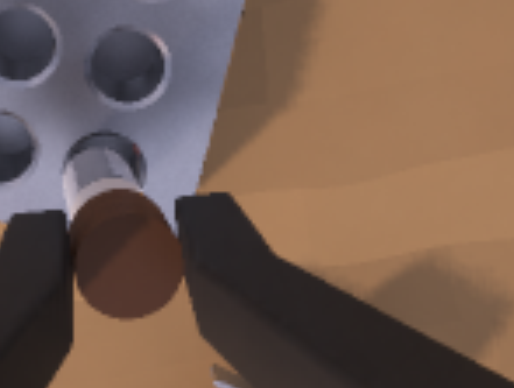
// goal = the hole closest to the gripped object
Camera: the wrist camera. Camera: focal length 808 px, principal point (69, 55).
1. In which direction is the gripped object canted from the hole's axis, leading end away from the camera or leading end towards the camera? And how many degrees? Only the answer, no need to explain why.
away, 3°
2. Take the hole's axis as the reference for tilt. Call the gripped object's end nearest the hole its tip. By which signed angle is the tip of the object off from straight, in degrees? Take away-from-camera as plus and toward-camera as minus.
+3°
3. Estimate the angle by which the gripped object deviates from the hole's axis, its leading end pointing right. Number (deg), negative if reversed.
-5
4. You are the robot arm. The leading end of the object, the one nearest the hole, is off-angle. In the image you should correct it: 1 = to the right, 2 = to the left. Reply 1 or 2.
1
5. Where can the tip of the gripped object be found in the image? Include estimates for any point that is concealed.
(96, 179)
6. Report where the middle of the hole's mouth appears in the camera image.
(104, 172)
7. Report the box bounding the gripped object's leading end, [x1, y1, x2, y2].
[66, 149, 127, 209]
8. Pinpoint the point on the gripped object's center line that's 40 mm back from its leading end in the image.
(128, 263)
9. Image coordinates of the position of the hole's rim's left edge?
(68, 174)
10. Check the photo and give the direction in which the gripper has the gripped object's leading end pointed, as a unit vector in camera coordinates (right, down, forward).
[-0.08, -0.15, 0.99]
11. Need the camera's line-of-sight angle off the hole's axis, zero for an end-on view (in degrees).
21°
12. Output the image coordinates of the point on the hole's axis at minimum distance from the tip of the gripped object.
(104, 175)
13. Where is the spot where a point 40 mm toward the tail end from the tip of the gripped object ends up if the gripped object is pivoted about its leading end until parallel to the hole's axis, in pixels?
(103, 281)
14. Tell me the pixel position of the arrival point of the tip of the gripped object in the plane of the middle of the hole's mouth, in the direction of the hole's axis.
(96, 176)
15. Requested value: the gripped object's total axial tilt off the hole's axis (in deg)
6°
